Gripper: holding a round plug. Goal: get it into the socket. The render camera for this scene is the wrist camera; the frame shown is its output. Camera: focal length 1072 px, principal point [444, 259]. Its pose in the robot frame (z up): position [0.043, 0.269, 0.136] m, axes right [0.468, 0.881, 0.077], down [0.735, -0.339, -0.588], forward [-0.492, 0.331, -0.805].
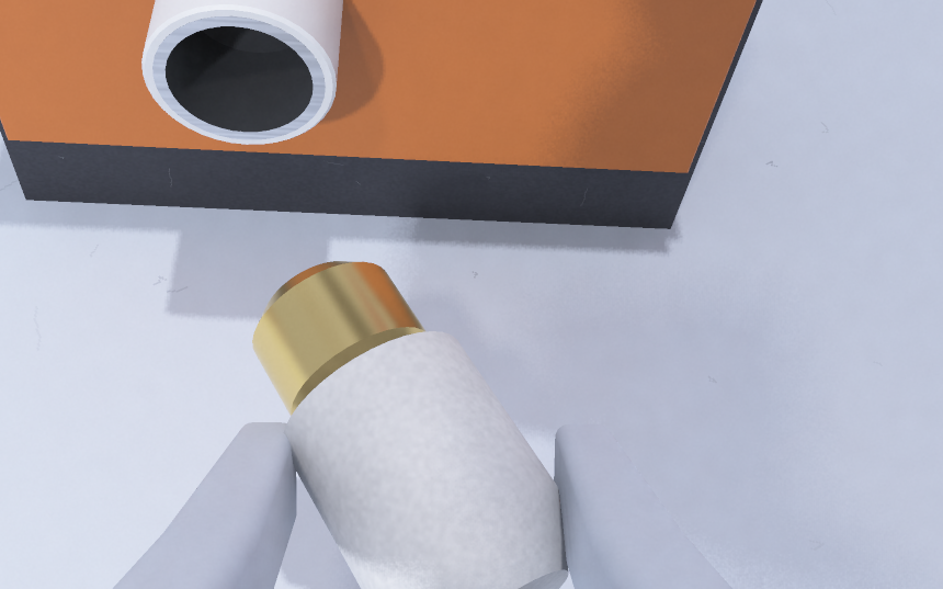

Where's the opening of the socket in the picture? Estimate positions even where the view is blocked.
[239, 81]
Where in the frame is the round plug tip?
[312, 297]
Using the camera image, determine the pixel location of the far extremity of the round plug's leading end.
[308, 327]
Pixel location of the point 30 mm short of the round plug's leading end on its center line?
[455, 529]
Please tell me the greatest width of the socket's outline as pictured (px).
149 px
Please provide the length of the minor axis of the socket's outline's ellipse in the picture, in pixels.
103 px
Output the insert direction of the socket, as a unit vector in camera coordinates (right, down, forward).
[0.00, -0.81, 0.59]
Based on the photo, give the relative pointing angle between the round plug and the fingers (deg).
54°
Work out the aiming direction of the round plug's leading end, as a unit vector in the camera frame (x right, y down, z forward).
[-0.51, -0.72, 0.47]
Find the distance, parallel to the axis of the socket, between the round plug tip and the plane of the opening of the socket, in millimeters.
24.9 mm
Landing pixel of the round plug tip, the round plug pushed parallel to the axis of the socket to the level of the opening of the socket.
[326, 128]
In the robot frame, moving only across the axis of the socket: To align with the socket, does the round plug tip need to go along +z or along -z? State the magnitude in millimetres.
+z, 7.3 mm
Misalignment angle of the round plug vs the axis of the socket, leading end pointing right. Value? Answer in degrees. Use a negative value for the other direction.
-31
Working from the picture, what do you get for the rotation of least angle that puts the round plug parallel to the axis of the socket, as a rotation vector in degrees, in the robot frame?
[0, -1, -31]
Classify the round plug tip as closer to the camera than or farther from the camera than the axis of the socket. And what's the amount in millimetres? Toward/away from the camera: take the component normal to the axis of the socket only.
farther, 6.0 mm
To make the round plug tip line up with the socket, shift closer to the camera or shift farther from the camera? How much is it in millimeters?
closer, 6.0 mm
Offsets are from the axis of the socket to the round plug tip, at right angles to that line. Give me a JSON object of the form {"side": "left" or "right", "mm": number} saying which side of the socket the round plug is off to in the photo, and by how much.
{"side": "right", "mm": 10.8}
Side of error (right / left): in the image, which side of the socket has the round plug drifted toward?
Right
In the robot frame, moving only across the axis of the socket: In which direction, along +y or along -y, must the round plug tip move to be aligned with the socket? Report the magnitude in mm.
-y, 8.8 mm
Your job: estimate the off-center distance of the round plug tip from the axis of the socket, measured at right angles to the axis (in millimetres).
12.3 mm
